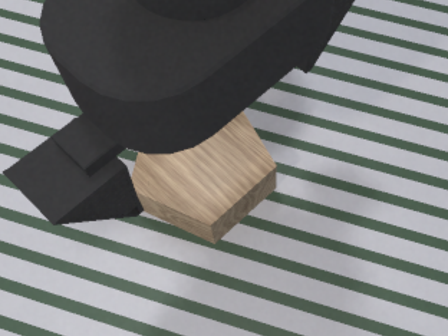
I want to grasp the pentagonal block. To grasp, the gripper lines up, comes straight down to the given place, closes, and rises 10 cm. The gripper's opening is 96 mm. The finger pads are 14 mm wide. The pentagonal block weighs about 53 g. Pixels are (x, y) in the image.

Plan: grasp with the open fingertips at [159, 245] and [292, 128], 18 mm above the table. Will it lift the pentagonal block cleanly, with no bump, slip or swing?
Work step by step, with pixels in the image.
Way in: clear.
The fingers overlap it by 6 mm from their tips.
Width at the pads: 59 mm
Once gripped, the pads press on it about 20° from head-on.
Weight: about 53 g
Center of mass: [202, 168], 20 mm horizontally from the middle of where it's gripped
The pads can hold that.
Answer: Yes.
